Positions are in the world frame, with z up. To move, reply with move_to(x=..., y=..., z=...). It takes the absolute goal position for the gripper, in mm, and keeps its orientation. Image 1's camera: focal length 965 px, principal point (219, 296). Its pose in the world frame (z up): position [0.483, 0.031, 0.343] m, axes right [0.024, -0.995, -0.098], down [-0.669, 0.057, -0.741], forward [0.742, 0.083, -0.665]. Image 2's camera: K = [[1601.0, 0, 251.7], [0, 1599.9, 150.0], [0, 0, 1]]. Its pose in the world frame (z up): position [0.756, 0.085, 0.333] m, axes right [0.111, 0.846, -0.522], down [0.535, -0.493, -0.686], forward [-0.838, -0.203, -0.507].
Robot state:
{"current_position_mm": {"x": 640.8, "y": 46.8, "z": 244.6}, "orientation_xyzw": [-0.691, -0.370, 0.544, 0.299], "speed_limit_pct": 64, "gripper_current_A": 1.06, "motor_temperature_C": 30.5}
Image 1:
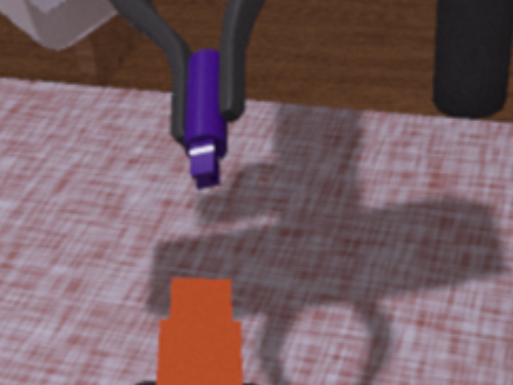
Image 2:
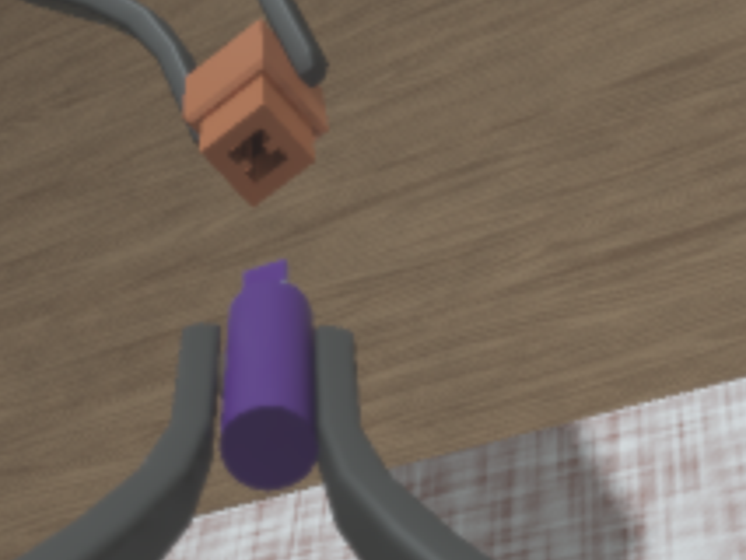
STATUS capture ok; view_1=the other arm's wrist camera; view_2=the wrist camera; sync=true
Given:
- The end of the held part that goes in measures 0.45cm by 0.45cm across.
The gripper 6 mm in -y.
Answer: move_to(x=640.8, y=40.8, z=244.6)
